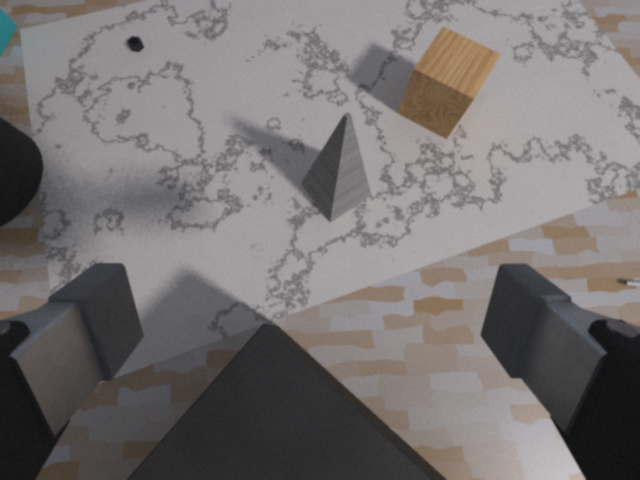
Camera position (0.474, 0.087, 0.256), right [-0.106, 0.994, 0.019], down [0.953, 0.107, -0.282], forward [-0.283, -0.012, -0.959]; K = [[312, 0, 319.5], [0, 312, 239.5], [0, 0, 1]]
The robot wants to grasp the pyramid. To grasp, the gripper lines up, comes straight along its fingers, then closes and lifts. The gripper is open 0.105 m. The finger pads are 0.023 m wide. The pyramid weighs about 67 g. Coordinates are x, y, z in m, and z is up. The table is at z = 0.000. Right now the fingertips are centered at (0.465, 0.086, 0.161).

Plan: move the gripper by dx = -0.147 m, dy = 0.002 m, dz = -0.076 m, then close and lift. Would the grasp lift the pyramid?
No

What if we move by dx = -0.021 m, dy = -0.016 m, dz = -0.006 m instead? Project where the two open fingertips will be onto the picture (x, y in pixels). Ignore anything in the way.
(114, 235) and (426, 236)

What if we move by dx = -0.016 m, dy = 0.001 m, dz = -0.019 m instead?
(178, 264) and (461, 265)
